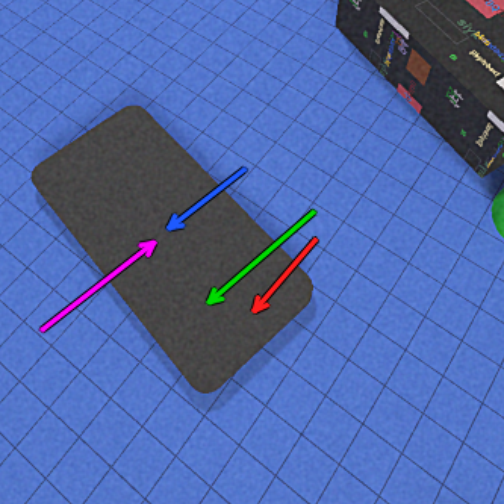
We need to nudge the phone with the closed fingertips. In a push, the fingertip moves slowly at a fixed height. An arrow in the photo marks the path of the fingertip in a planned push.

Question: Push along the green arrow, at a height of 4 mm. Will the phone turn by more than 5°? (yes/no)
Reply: yes
